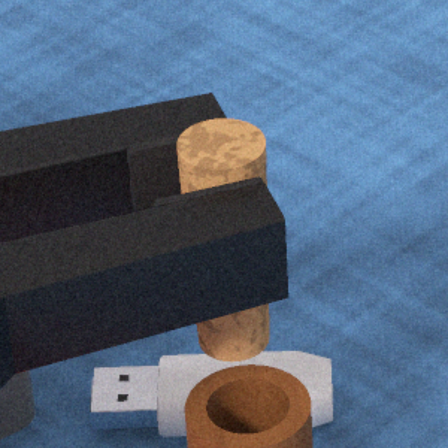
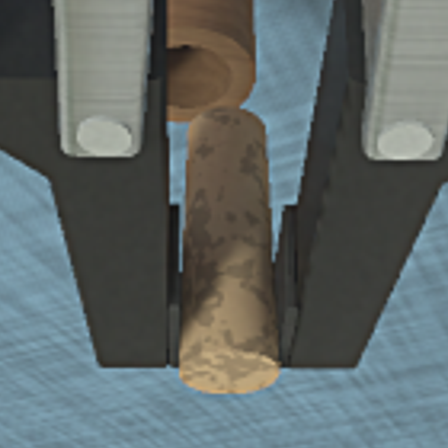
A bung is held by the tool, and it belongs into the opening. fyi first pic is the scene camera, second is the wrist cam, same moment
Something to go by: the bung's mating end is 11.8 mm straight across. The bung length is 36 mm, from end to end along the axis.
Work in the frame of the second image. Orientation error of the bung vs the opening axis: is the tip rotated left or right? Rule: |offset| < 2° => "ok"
ok

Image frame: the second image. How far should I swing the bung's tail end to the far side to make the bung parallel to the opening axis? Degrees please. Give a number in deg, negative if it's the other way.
0.0

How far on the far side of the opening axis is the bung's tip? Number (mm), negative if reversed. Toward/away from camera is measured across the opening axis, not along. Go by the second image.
0.2

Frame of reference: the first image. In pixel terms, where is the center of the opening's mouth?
(248, 405)

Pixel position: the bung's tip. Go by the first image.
(234, 338)

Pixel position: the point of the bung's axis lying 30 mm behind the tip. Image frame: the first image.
(223, 176)

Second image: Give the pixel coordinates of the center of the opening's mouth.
(186, 78)

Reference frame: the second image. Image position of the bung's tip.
(226, 132)

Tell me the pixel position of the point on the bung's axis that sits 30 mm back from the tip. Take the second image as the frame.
(228, 331)

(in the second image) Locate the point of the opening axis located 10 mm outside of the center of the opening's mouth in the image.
(186, 138)

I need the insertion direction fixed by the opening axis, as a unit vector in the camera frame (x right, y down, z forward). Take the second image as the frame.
[0.00, -0.94, 0.34]

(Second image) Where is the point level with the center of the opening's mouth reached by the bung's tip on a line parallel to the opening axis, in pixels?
(226, 78)

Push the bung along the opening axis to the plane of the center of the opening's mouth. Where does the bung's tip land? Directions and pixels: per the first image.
(237, 383)

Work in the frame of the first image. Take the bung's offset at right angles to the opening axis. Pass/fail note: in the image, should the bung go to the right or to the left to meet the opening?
To the right

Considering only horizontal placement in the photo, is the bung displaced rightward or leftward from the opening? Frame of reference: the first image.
It's displaced leftward.
